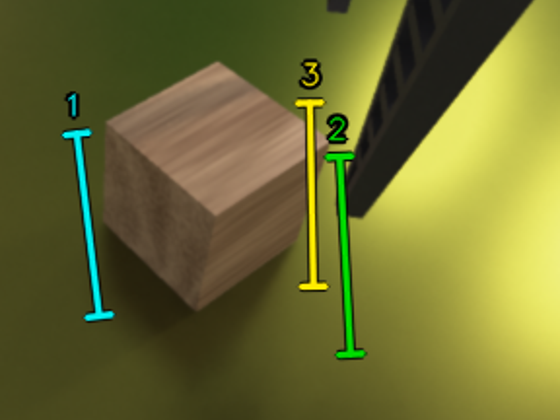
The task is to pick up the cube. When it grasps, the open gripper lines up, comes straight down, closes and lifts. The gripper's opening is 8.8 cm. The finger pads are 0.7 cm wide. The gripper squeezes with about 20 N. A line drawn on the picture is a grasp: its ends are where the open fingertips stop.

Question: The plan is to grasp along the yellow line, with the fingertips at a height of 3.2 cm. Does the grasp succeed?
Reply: No.
